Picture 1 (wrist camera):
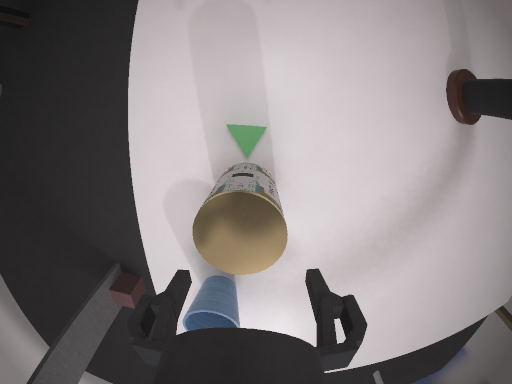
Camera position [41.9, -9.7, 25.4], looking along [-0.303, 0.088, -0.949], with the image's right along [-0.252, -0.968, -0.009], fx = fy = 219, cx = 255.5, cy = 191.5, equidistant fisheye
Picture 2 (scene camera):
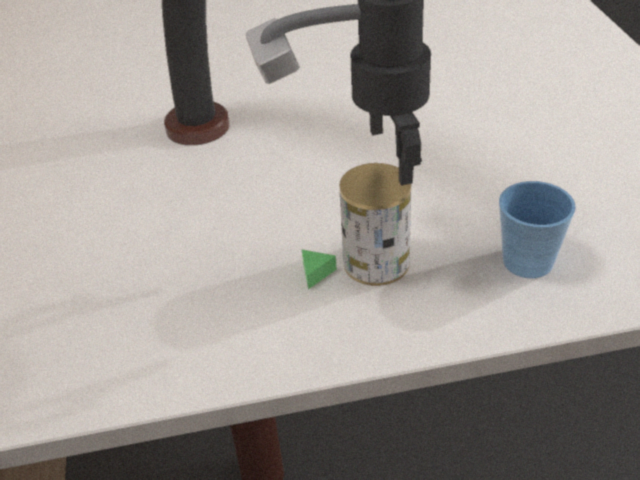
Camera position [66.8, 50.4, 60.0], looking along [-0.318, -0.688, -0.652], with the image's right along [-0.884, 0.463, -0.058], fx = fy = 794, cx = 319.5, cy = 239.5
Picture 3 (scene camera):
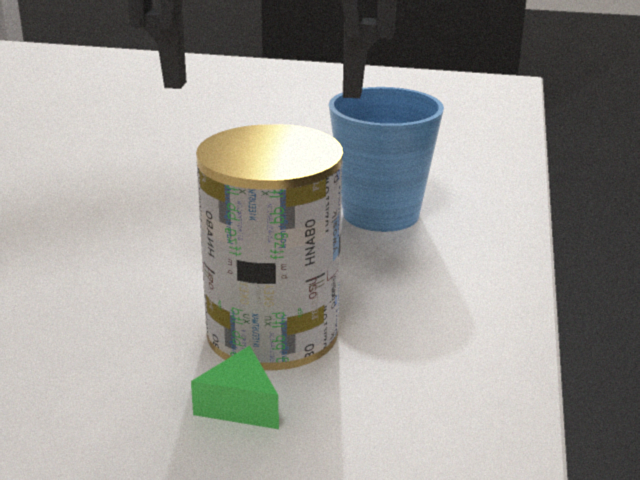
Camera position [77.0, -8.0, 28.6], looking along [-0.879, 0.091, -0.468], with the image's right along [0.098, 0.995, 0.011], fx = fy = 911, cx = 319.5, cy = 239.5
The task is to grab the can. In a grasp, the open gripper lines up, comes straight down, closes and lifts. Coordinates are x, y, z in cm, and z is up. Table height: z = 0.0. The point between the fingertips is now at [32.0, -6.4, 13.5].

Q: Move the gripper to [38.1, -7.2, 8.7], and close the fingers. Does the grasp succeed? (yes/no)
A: no

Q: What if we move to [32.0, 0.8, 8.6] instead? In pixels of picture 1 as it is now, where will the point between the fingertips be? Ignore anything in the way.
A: [179, 255]

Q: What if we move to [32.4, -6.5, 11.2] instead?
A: [248, 255]

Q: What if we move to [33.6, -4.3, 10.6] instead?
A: [219, 243]

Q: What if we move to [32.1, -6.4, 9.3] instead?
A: [249, 245]
